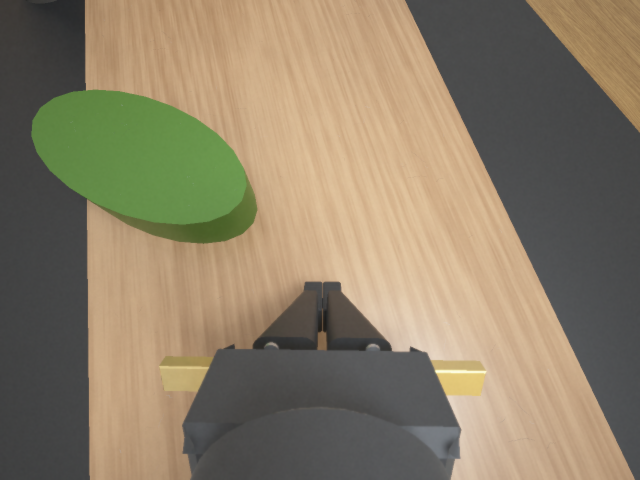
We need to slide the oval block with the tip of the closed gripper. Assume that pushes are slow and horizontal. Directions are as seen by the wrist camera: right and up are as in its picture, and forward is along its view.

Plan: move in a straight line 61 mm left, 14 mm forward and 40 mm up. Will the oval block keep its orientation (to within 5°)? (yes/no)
yes
